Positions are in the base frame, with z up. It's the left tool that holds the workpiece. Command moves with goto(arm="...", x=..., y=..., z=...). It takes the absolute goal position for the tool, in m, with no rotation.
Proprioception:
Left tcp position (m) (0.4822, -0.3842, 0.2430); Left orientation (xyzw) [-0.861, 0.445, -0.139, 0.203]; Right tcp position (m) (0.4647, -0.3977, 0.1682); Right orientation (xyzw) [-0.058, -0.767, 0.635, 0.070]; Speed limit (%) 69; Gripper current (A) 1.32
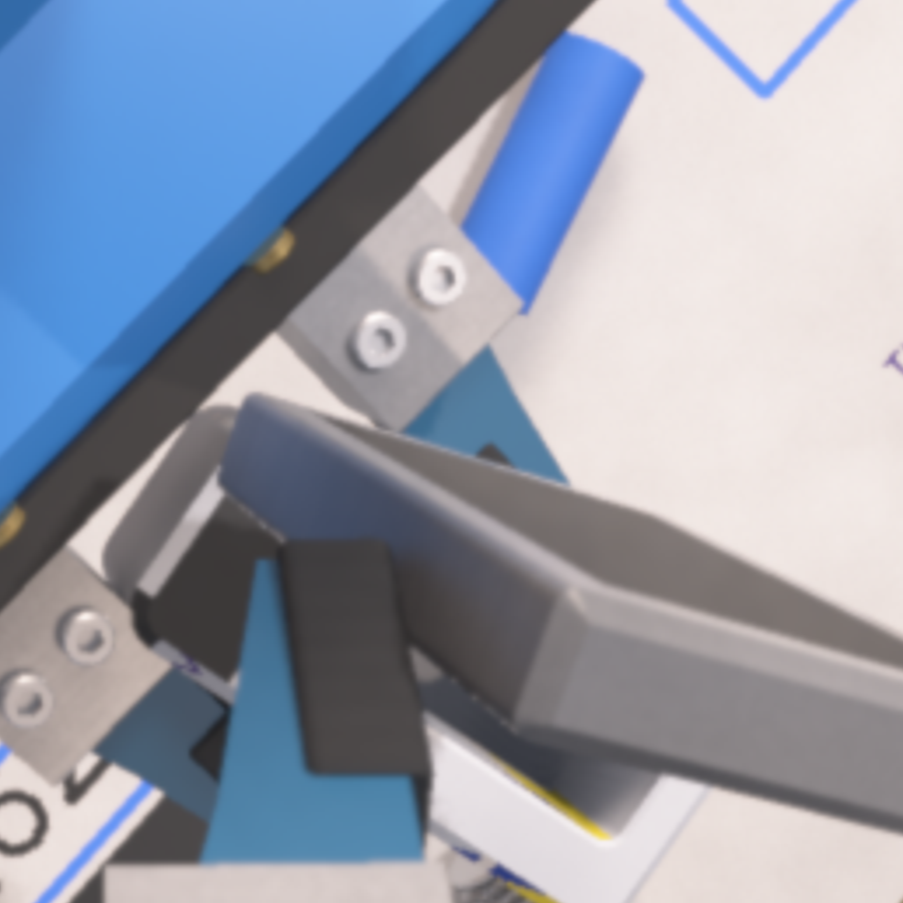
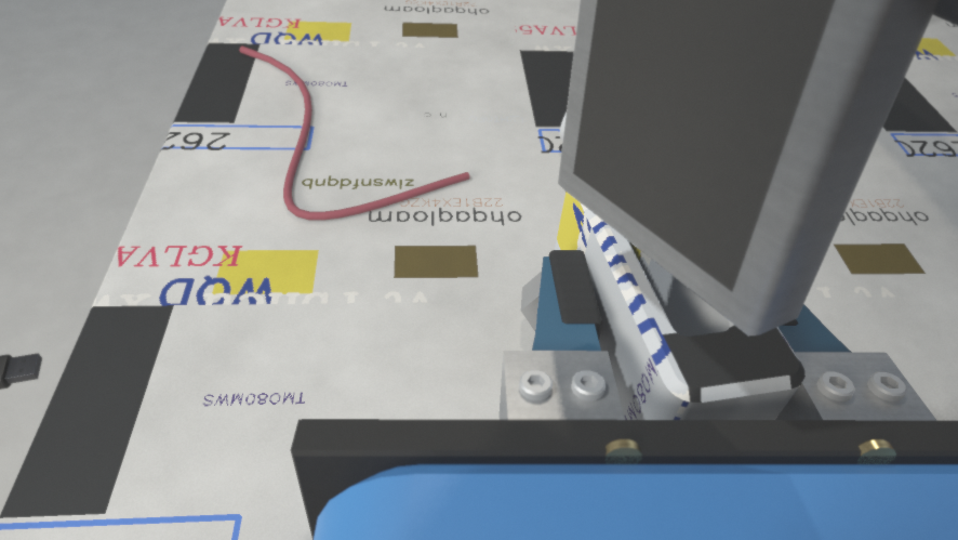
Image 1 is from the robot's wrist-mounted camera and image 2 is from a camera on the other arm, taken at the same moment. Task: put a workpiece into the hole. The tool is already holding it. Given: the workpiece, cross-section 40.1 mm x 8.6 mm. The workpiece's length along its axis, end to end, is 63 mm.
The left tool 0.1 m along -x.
goto(arm="left", x=0.3822, y=-0.3842, z=0.2430)
